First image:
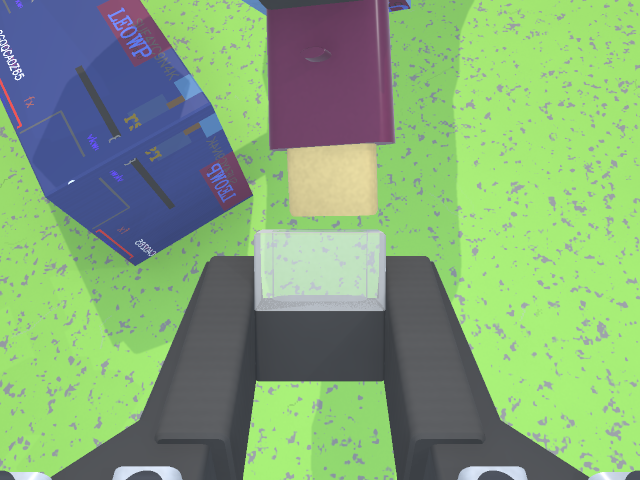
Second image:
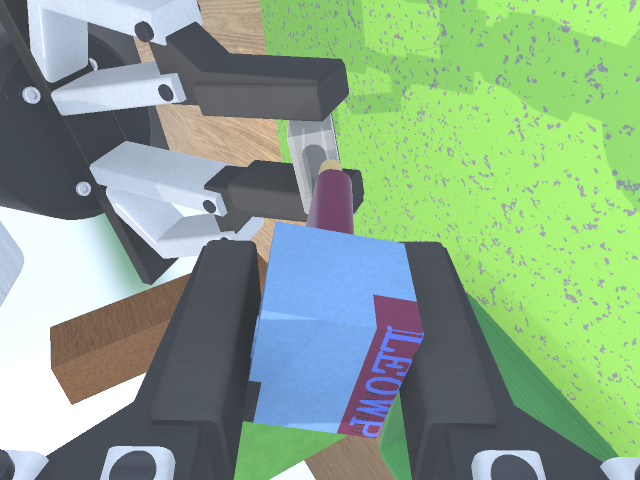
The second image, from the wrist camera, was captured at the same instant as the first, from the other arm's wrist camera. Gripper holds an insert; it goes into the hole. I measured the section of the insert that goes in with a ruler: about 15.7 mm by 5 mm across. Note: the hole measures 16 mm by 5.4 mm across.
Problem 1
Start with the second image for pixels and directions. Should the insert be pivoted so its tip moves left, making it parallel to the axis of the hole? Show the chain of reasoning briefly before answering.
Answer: Tip at (326, 187)
50 mm back along its center line: (325, 354)
If it were straight, that would be at (339, 360)
The difference has a component of 13.9 px left
At about 6.66 px/mm, that's 13.9 / 6.66 = 2.1 mm
Its rear end leans asin(2.1 / 50) = 2° that way, so its tip points right
=> yes
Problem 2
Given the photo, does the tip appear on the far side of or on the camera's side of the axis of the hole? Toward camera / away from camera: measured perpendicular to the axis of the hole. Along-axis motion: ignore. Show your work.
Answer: The second image: tip at (326, 187), hole at (318, 175)
The first image: tip at (332, 215), hole at (319, 230)
Let g be the gap along the axis, d the offset away from the second image's camera, and s the offset to the right in the second image
s ≈ 1.6 mm
In the second image it looks 3.0 mm out along the axis: 0.5 g + 0.87 d - 0.01 s = 3.0
In the first image it looks 2.7 mm out along the axis: 1.0 g - 0.01 d + 0.06 s = 2.7
Solving: g = 2.6 mm, d = 2.0 mm
=> far side
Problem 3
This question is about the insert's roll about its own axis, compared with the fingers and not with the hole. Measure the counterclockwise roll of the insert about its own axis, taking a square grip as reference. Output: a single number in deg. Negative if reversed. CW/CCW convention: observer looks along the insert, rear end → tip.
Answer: -11
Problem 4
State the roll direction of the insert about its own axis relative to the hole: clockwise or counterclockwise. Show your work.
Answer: Across its tip, its midline runs from (315, 186) to (336, 189)
Matched to the hole, that would run from (315, 189) to (336, 186)
So it's rolled about 22° clockwise
=> clockwise
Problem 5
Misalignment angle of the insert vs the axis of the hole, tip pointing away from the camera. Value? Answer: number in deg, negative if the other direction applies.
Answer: 2
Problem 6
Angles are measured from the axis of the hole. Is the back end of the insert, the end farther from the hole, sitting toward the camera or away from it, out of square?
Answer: Toward the camera
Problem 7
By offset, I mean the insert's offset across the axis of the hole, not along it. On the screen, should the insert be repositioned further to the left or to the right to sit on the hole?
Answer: It should be repositioned further to the left.
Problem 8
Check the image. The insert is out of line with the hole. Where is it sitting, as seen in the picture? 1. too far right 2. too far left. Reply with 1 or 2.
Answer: 1
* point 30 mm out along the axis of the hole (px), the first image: (319, 47)
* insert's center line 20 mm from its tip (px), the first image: (328, 94)
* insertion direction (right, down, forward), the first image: [0.00, 1.00, 0.08]
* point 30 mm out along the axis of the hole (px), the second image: (322, 256)
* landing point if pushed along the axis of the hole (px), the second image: (325, 182)
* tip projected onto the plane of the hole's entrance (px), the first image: (332, 230)
